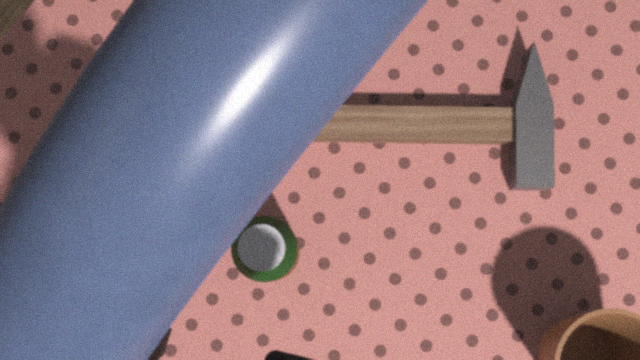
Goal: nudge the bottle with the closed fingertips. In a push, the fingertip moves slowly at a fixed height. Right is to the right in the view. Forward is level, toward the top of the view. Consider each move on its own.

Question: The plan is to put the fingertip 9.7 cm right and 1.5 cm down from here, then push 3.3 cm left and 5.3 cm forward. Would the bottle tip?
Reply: Yes.

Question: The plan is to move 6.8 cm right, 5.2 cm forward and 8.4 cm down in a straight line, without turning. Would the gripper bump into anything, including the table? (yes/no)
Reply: yes

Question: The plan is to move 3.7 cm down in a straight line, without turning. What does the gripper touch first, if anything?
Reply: Nothing

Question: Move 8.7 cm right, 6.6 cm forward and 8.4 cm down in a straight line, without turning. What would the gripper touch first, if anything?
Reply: The bottle

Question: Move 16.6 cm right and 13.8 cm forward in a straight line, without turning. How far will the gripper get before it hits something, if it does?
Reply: All the way
